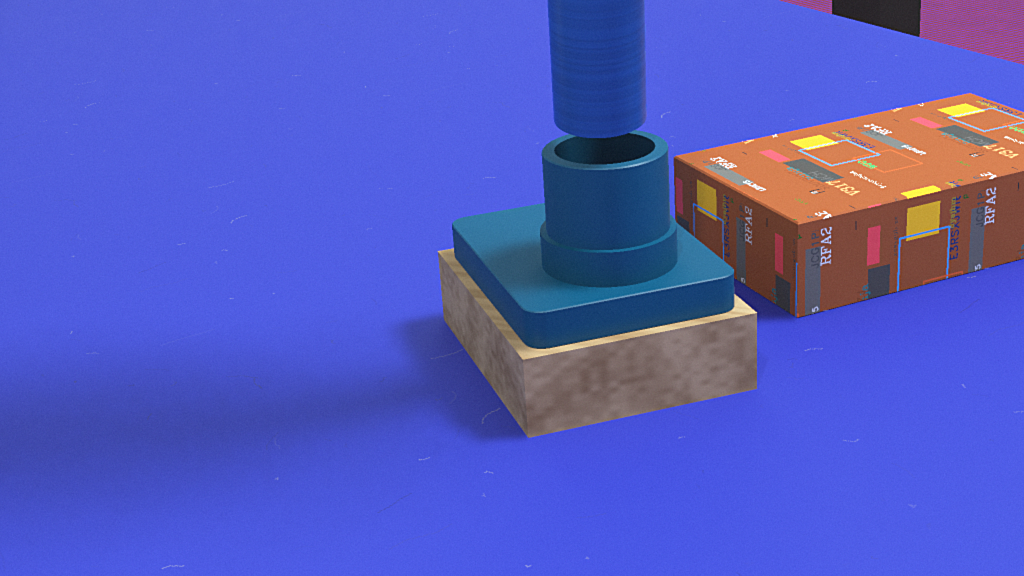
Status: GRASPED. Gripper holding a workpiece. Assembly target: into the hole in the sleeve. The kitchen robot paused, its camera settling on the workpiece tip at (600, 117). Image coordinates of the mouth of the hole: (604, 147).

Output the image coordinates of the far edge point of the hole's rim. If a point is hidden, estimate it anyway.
(603, 132)
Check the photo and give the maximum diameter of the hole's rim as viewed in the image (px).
101 px
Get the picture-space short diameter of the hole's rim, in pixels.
32 px
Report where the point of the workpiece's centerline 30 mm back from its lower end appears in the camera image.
(596, 23)
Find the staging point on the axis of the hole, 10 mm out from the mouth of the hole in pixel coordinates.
(603, 116)
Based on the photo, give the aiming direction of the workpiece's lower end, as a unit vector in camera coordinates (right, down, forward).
[0.06, 0.84, 0.54]
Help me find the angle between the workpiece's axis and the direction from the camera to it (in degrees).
64.1°
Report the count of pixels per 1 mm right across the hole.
3.3
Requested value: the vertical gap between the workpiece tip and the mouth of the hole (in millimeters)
11.1 mm
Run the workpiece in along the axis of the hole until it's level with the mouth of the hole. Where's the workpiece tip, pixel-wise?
(601, 152)
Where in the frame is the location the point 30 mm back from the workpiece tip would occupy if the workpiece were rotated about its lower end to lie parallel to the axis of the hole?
(595, 18)
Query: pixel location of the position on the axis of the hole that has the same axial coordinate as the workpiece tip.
(603, 112)
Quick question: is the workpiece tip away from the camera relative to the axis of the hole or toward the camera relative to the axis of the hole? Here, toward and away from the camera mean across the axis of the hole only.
toward
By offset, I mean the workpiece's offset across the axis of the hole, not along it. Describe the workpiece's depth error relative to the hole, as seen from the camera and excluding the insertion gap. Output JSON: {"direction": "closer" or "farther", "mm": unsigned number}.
{"direction": "closer", "mm": 4.3}
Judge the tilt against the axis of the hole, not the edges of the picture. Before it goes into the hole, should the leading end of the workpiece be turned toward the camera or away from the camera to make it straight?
toward
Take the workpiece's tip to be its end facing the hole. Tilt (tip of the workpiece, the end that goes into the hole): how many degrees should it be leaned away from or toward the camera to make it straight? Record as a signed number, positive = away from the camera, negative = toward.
-8.6°
